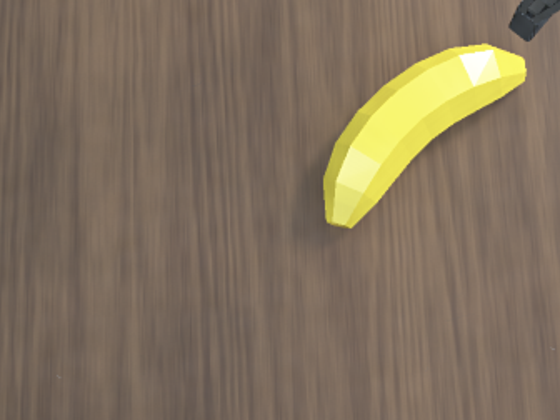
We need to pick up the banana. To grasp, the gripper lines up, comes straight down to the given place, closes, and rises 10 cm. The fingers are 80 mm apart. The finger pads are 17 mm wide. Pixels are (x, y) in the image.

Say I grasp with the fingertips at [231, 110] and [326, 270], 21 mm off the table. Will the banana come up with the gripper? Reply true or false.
false
